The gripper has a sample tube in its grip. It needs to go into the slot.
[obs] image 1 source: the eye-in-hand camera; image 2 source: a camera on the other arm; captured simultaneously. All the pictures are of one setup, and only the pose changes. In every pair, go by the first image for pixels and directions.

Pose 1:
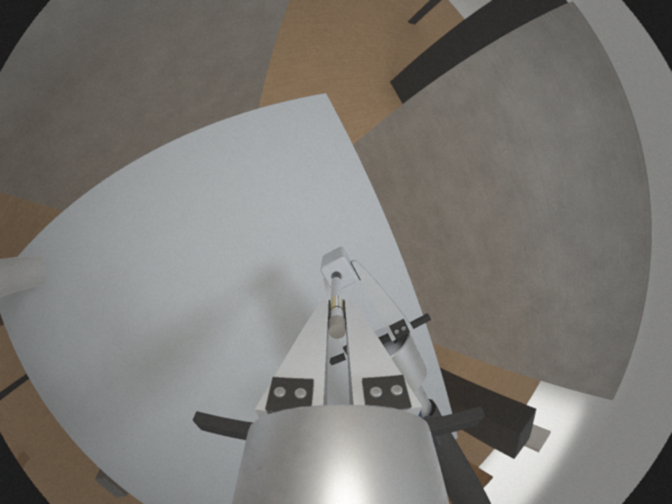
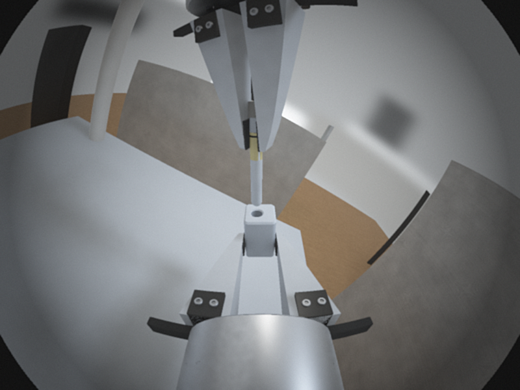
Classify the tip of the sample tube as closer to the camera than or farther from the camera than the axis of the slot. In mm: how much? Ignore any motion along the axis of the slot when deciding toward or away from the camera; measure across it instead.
0.0 mm

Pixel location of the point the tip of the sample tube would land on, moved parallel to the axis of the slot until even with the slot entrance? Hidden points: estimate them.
(336, 277)

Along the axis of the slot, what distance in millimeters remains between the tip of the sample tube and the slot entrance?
7.3 mm

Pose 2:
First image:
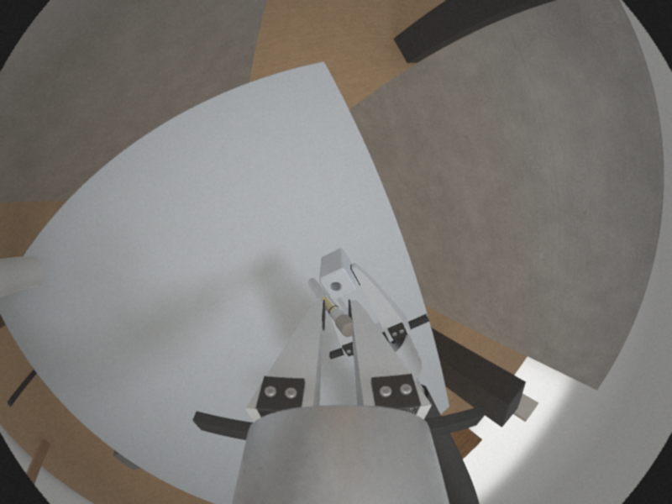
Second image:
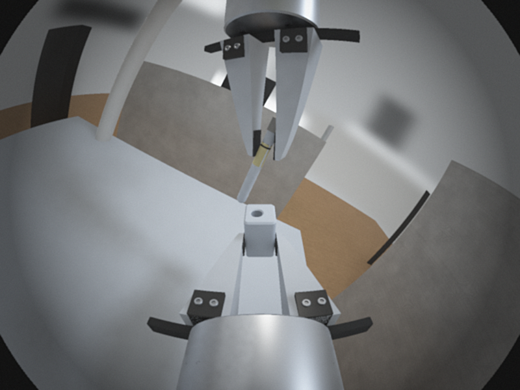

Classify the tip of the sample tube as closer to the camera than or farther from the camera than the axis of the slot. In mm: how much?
Closer, 5.0 mm

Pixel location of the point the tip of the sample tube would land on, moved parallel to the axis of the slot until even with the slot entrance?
(311, 280)

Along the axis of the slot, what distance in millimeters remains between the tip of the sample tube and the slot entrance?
0.6 mm

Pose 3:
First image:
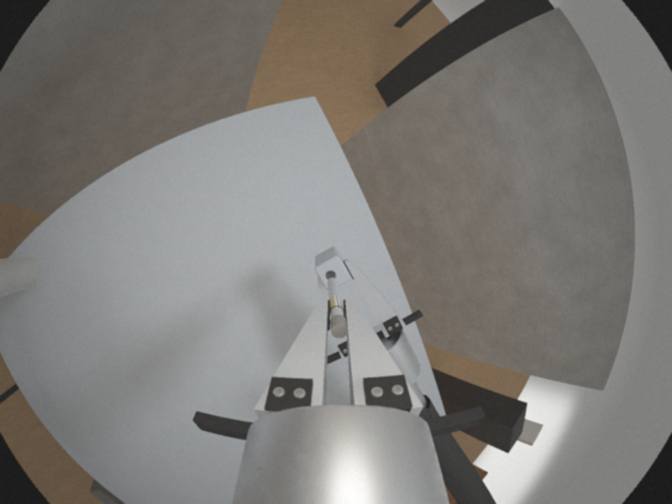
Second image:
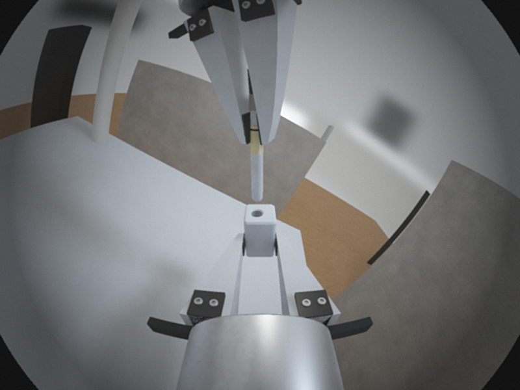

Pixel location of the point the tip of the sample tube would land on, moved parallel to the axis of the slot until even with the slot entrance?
(331, 276)

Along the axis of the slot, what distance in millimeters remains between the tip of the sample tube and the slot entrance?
11.8 mm

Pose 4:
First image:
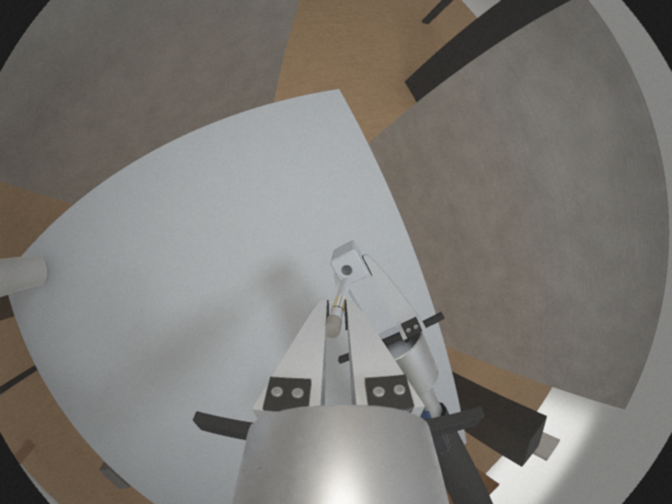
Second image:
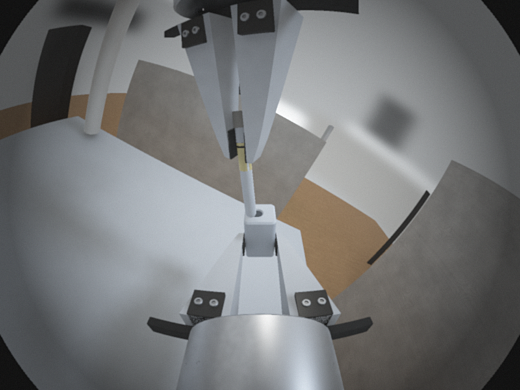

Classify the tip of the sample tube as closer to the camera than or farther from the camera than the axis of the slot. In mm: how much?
Farther, 8.6 mm

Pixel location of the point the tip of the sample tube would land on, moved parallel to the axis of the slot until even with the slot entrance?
(346, 280)

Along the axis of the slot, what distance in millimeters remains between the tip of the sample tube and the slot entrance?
1.8 mm
